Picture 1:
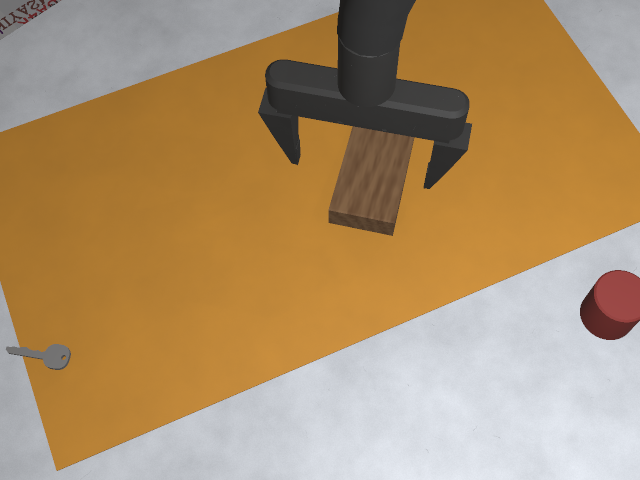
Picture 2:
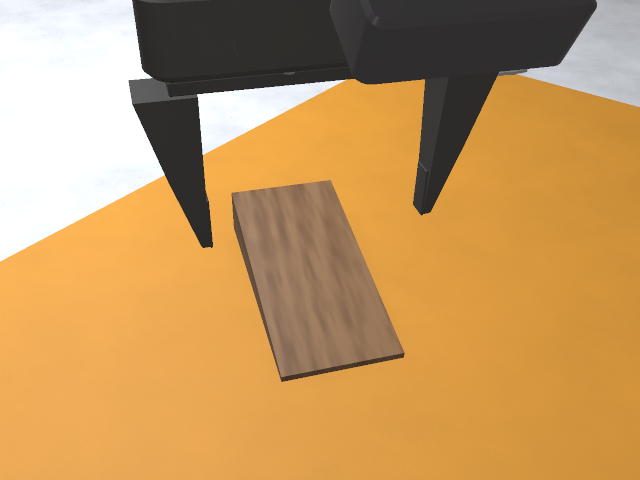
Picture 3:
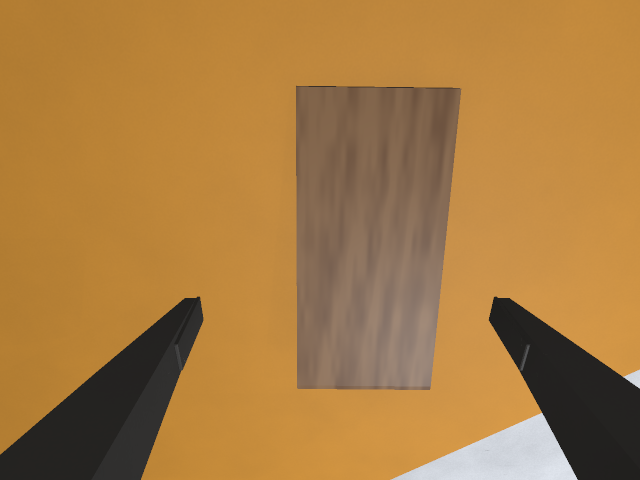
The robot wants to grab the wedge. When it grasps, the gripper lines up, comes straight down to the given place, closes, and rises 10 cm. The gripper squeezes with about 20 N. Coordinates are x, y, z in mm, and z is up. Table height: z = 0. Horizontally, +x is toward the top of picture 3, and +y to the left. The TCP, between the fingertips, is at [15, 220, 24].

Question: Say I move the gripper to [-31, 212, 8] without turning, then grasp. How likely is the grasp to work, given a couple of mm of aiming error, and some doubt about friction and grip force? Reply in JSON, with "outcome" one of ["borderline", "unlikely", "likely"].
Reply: {"outcome": "borderline"}

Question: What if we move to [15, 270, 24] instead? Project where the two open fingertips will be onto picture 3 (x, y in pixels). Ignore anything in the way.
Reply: [68, 308] and [356, 308]

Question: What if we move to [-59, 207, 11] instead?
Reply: [256, 418] and [479, 418]

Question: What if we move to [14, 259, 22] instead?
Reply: [100, 307] and [385, 307]
